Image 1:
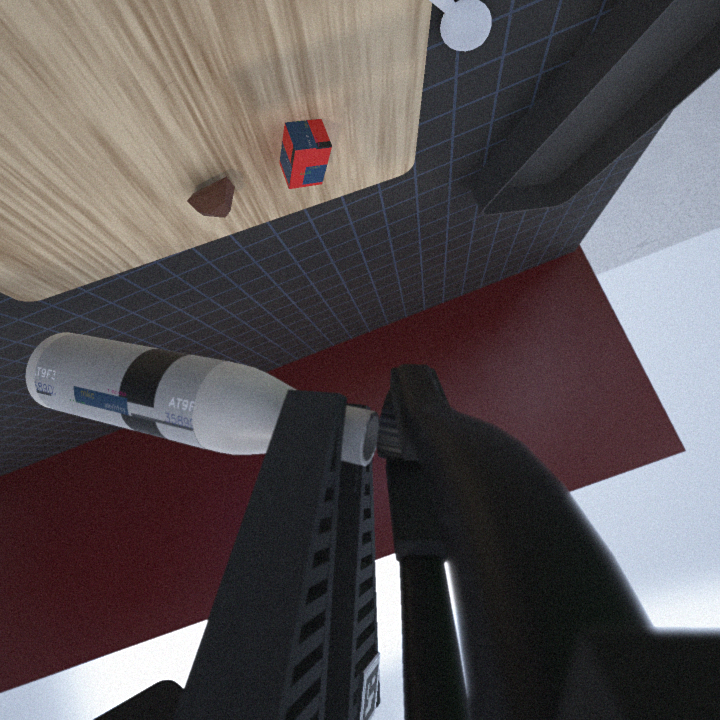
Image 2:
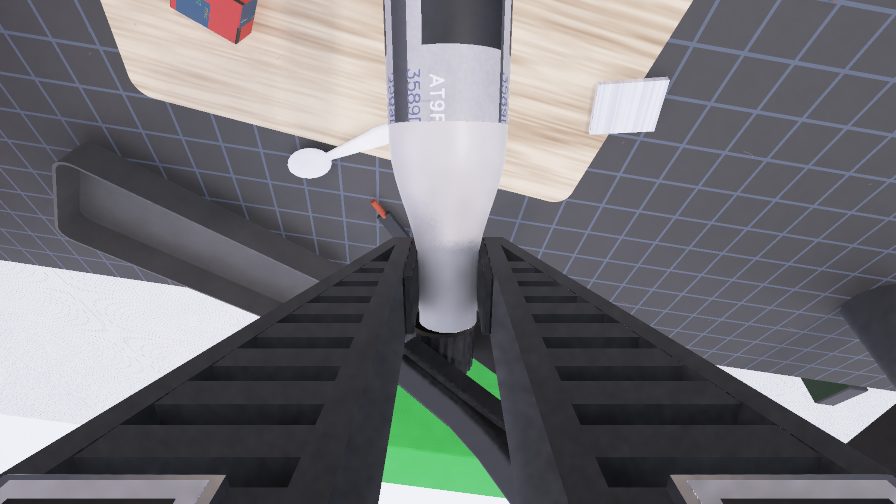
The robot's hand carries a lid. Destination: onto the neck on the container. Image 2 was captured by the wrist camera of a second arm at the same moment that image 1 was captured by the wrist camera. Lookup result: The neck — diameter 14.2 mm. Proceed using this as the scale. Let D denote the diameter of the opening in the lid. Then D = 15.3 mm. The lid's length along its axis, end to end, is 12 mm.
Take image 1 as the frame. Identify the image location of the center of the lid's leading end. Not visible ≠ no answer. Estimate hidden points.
[387, 421]
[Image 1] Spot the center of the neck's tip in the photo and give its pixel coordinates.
[371, 438]
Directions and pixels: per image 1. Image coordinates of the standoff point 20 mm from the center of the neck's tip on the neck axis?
[448, 455]
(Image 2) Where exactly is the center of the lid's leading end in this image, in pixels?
[439, 320]
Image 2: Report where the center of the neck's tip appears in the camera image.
[448, 320]
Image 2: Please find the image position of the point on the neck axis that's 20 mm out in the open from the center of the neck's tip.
[448, 390]
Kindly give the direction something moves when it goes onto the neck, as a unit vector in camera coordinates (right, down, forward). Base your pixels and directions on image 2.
[0.00, -0.97, -0.26]
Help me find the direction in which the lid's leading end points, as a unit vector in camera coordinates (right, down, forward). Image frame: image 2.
[0.06, -0.96, -0.27]
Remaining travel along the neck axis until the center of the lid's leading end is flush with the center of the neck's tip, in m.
0.003 m
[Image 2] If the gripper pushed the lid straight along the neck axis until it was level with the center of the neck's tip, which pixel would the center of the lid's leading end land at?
[439, 311]
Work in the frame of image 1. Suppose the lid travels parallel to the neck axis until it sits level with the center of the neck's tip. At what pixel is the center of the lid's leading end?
[377, 419]
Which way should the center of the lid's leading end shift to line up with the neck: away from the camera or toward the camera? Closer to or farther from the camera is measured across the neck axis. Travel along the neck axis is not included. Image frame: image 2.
Toward
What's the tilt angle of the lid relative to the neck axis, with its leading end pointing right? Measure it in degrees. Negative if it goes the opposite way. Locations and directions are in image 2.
3.5
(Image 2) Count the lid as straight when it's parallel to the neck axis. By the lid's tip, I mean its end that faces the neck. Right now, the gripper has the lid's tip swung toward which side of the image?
Right
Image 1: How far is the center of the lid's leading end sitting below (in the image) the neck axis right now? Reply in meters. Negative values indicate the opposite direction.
-0.005
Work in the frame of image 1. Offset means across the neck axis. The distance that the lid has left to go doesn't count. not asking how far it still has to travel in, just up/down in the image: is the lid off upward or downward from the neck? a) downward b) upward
b
